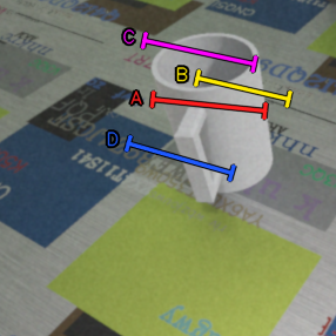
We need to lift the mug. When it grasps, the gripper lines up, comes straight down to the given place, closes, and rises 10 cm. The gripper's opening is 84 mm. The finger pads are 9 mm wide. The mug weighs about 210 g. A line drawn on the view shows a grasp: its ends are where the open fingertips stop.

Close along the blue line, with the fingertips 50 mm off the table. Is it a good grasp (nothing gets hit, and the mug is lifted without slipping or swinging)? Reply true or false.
true
